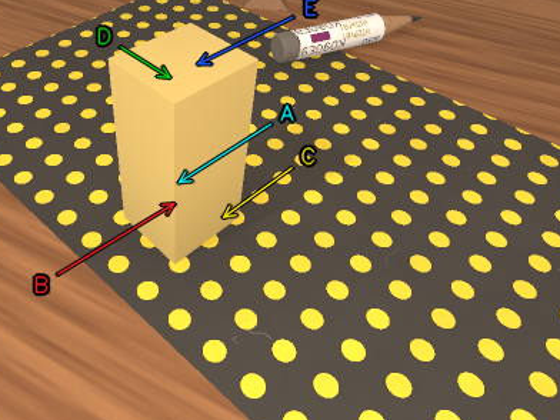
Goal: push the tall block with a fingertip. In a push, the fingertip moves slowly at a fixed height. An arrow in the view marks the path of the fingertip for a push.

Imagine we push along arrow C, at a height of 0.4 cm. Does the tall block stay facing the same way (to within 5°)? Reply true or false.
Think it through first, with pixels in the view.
The push goes from (292, 167) to (223, 217).
In the view, it goes mostly left.
The center of mass is at (182, 148). Projected to the push's height, it's at (181, 210).
The push's line passes below the center of mass.
Pushing left, below the center of mass, turns it clockwise.
Answer: false
